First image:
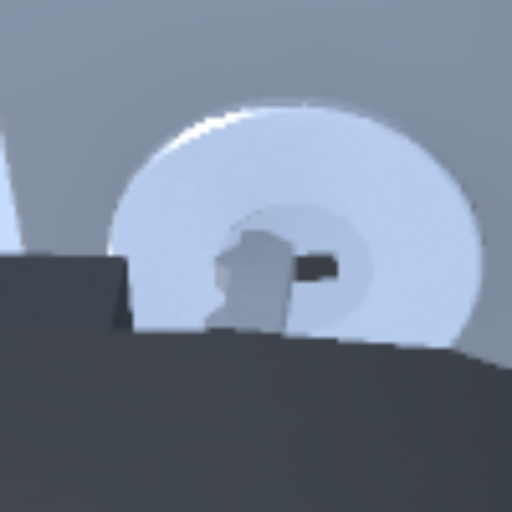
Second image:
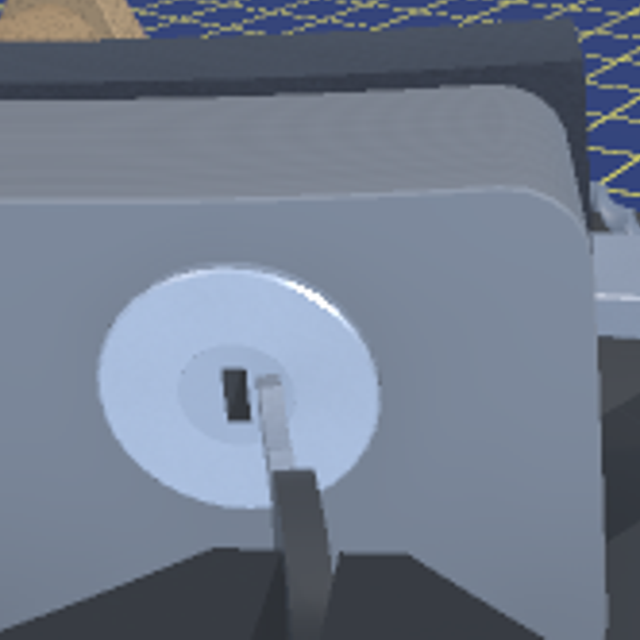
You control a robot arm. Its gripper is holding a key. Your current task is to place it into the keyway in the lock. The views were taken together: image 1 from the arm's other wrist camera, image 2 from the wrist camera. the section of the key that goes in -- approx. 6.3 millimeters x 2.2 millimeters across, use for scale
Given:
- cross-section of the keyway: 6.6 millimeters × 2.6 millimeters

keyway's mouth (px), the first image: [295, 268]
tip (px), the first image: [256, 244]
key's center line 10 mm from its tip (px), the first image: [245, 290]
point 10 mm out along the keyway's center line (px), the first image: [291, 335]
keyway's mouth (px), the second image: [236, 395]
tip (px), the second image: [268, 382]
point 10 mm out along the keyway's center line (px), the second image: [224, 442]
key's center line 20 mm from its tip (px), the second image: [283, 479]
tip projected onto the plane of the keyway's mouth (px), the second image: [270, 374]
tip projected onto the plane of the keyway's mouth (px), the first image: [257, 232]
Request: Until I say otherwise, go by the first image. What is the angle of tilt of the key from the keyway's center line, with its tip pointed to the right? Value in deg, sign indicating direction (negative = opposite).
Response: 2
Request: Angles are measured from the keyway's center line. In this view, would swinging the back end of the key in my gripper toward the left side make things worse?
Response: Yes
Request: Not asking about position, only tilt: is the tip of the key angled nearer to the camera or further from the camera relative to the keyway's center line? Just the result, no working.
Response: further
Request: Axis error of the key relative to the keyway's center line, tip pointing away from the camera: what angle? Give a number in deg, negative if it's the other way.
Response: 10
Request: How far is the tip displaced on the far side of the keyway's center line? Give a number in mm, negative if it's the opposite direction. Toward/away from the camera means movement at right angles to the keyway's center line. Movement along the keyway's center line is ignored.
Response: -3.2
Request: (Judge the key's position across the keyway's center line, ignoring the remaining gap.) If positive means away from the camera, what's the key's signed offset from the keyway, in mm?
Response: -3.2 mm
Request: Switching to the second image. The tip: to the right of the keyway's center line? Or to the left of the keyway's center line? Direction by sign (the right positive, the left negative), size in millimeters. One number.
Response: 2.8
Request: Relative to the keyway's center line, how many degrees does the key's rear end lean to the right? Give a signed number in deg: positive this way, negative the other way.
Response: 9
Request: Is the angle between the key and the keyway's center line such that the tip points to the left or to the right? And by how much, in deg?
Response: 9° left
